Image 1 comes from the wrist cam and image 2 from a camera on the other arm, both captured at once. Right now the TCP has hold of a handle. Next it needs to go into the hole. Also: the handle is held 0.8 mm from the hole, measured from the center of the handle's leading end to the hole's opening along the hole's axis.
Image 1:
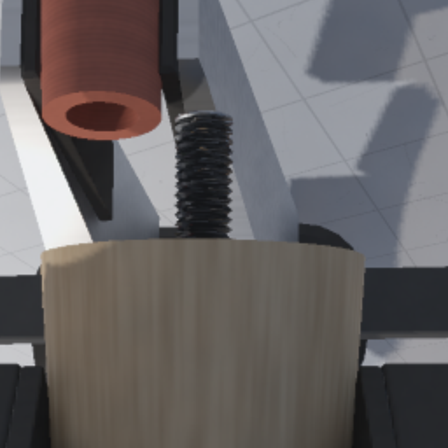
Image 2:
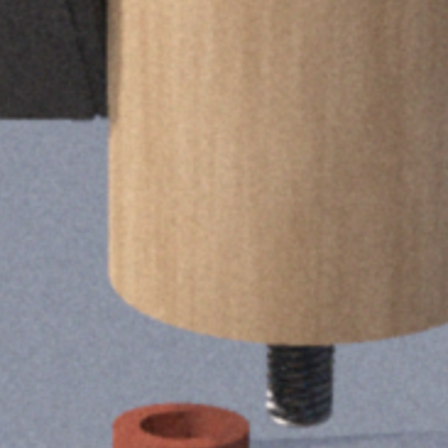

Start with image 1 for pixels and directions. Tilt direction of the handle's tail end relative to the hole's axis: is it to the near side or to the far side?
far side
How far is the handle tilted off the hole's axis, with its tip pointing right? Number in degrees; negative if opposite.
1
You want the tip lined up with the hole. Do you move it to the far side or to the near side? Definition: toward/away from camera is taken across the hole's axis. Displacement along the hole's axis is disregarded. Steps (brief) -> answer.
Image 1: tip at [204, 117], hole at [102, 117]
Image 2: tip at [299, 414], hole at [181, 424]
Let g be the gap along the axis, d the offset away from image 1's camera, and s the offset to the right in image 1
s ≈ 10.3 mm
In image 1 it looks -0.3 mm out along the axis: 0.92 g + 0.38 d - 0.02 s = -0.3
In image 2 it looks 1.0 mm out along the axis: 0.94 g - 0.33 d - 0.05 s = 1.0
Solving: g = 0.8 mm, d = -2.2 mm
=> far side
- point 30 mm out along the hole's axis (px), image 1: [104, 410]
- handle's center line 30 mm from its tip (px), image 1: [201, 416]
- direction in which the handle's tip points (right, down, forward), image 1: [0.01, -1.00, -0.09]
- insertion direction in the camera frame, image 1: [-0.01, -1.00, 0.05]
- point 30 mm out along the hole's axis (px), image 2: [184, 70]
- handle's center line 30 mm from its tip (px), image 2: [307, 68]
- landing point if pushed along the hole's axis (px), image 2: [299, 423]
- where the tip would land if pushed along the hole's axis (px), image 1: [204, 109]
